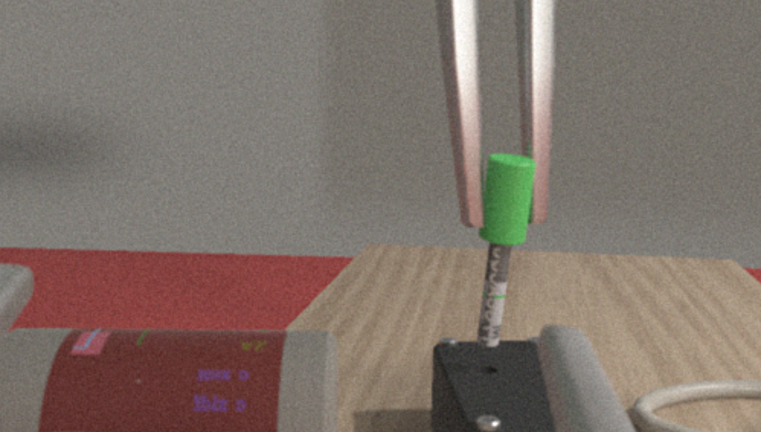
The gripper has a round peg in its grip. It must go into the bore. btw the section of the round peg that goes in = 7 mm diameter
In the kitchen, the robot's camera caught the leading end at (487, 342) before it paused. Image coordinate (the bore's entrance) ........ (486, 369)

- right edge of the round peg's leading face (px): (498, 343)
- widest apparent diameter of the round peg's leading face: 22 px
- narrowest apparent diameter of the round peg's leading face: 8 px
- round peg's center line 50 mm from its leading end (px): (508, 189)
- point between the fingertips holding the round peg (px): (504, 225)
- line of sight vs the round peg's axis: 67.5°
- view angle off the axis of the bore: 72.4°
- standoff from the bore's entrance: 9.1 mm
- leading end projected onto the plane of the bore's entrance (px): (486, 369)
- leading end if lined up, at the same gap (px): (487, 342)
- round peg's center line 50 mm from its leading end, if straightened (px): (493, 184)

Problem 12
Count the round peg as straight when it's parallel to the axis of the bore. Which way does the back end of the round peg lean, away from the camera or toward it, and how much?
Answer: Toward the camera, 6.7 degrees.

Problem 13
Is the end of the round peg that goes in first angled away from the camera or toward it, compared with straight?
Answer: away

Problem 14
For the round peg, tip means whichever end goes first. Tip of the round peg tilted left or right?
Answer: Left
